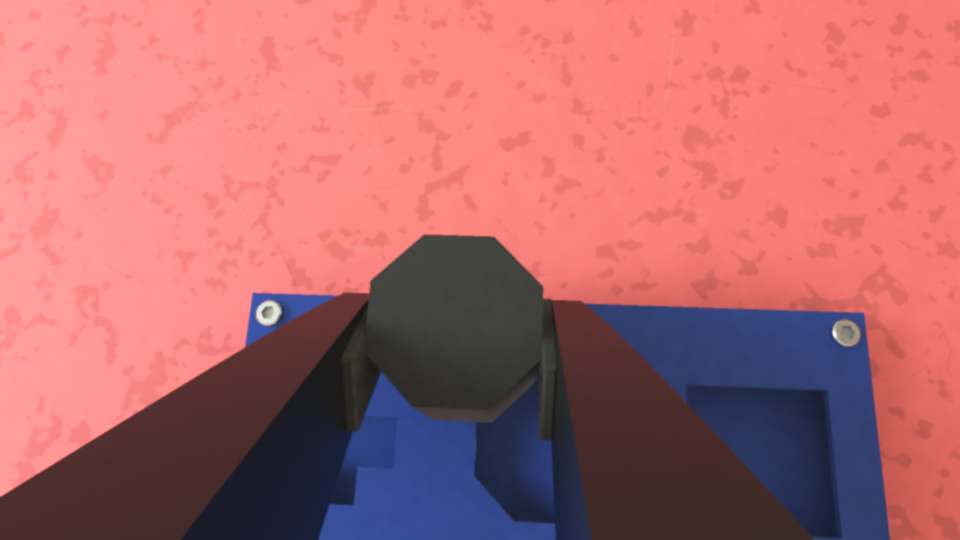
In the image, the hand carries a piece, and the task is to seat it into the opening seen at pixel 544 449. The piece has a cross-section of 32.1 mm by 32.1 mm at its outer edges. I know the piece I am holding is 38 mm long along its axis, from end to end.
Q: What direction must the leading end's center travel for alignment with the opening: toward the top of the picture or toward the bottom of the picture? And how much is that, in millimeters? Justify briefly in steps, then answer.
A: Leading end at (466, 352), opening at (544, 449)
Gap along the axis ≈ 7.5 mm
Pushed straight in, it lands at (468, 356)
Its miss has a component of 92.6 px toward the top of the picture
Scale that way ≈ 4.18 px/mm
Offset = 92.6 / 4.18 = 22.2 mm
Answer: 22.2 mm down

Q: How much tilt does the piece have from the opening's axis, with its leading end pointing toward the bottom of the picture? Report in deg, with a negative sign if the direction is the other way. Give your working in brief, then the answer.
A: Leading end at (466, 352)
30 mm back along its center line: (457, 327)
If it were straight, that would be at (457, 327)
The difference has a component of 0.0 px toward the bottom of the picture
At about 5.07 px/mm, that's 0.0 / 5.07 = 0.0 mm
Its tail end leans asin(0.0 / 30) = 0° that way
Answer: 0
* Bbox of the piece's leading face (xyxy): [397, 285, 535, 422]
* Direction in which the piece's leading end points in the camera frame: [0.04, 0.27, 0.96]
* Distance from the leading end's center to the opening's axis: 28.7 mm
